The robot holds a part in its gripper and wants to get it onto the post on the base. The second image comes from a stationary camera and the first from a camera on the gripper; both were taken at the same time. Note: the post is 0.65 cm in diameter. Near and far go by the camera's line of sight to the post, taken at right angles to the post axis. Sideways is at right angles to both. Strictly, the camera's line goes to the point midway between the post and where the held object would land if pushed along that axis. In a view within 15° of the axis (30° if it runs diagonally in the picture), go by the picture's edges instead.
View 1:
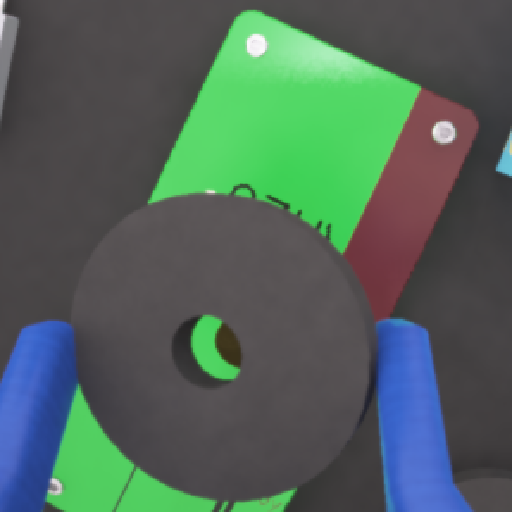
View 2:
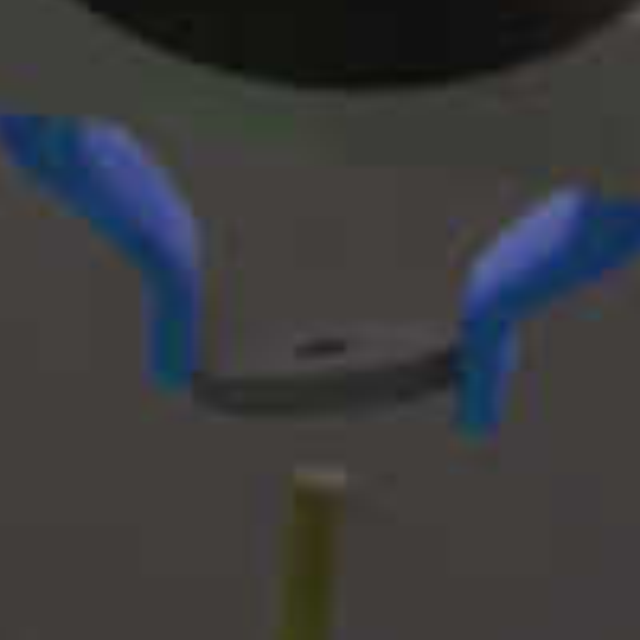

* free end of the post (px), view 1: (244, 342)
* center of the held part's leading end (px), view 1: (224, 345)
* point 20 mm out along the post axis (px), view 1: (213, 416)
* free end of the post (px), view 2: (321, 477)
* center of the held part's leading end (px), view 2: (329, 386)
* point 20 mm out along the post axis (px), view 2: (339, 308)
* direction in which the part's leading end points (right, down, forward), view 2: [0.13, 0.99, 0.07]
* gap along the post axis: 9.6 mm
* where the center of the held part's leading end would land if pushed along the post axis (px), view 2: (320, 466)
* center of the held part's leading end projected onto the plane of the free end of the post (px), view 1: (238, 317)
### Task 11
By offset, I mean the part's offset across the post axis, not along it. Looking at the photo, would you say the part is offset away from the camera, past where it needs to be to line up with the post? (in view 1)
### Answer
No
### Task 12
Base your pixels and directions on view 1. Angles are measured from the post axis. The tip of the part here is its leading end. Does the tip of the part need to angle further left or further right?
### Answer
Further left
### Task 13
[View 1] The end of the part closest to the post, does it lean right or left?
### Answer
It leans right.
